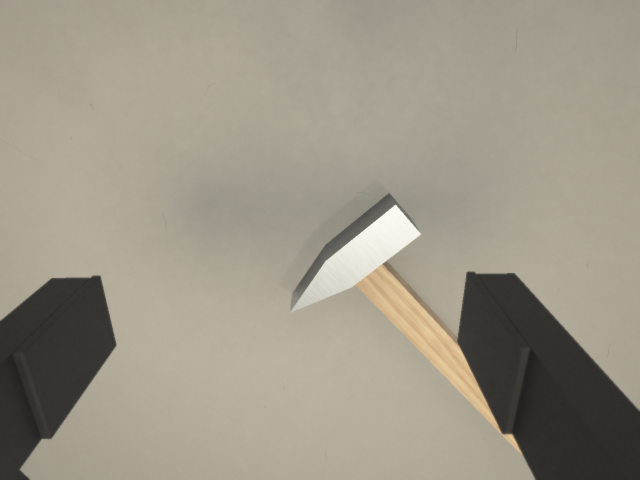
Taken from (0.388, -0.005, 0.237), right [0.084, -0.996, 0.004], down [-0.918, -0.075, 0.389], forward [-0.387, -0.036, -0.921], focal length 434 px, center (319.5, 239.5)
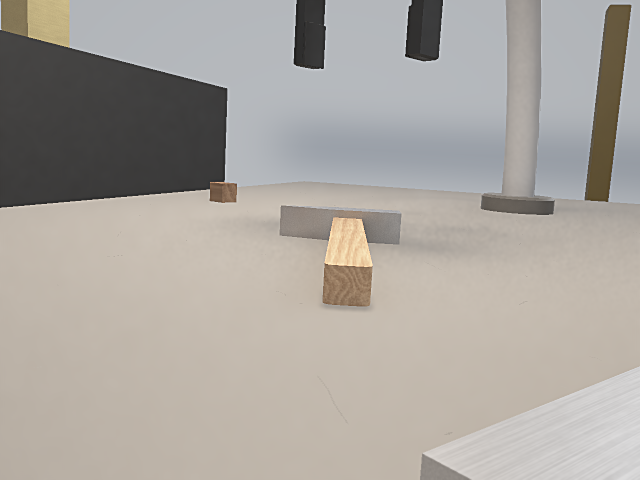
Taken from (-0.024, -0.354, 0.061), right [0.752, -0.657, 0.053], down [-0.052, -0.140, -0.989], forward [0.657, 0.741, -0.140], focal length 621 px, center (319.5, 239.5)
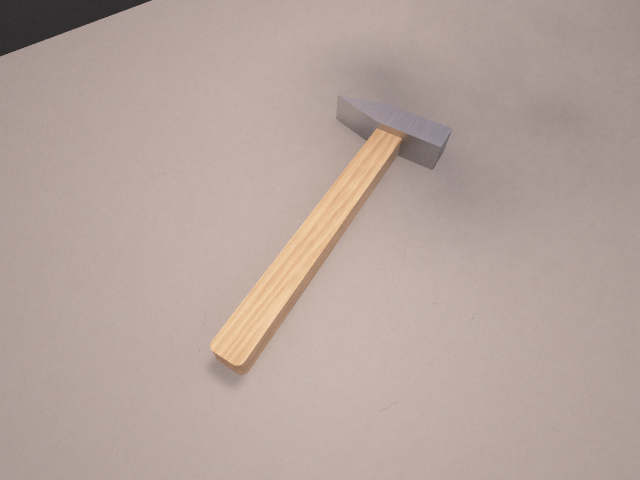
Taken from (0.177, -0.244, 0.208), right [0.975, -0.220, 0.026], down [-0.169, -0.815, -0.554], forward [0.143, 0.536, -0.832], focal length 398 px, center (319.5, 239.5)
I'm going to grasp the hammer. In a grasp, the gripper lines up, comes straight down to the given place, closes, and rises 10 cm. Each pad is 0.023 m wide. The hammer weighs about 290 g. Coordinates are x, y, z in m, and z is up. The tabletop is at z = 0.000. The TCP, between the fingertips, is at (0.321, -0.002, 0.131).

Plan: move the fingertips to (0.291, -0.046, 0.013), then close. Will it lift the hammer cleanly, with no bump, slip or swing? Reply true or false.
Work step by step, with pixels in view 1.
Open fingertips: (286, 249) and (463, 247)
Their height above the table: 0.013 m
Way in: clear.
The fingers overlap it by 0.009 m from their tips.
Width at the pads: 0.043 m
Once gripped, the pads press on it about 25° from head-on.
Weight: about 290 g
Center of mass: (370, 266), 0.012 m horizontally from the middle of where it's gripped
The pads can hold that.
Answer: true

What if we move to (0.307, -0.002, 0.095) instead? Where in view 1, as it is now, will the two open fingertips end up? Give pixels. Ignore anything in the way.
(156, 290) and (424, 287)

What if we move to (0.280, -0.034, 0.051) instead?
(256, 299) and (459, 297)

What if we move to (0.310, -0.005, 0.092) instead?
(166, 281) and (432, 278)

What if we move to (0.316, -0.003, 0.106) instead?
(146, 285) and (438, 282)

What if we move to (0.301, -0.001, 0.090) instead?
(159, 297) and (416, 295)

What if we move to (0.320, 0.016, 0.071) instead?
(131, 231) and (375, 228)
